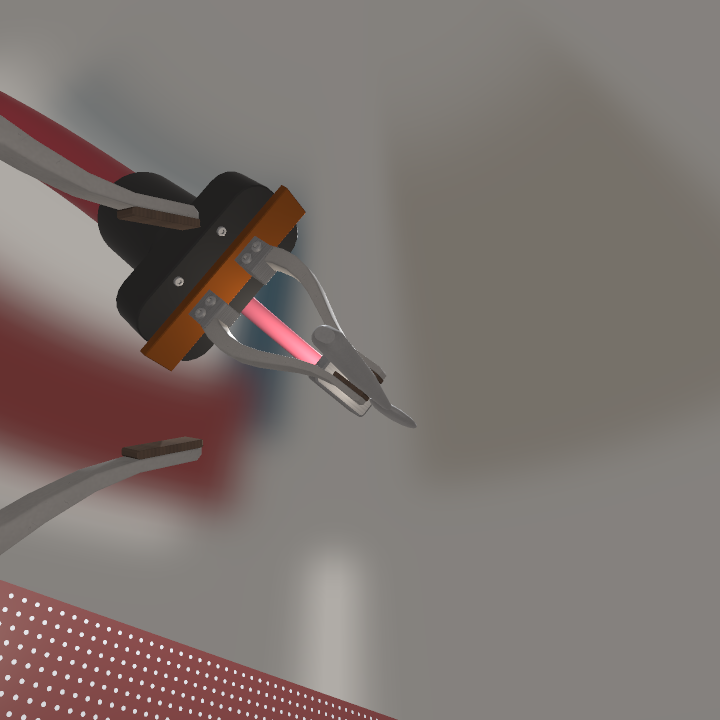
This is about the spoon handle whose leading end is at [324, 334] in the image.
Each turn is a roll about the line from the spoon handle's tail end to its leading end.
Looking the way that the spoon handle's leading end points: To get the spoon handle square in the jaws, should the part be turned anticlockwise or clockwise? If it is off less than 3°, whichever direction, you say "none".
Anticlockwise
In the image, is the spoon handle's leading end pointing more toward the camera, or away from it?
Toward
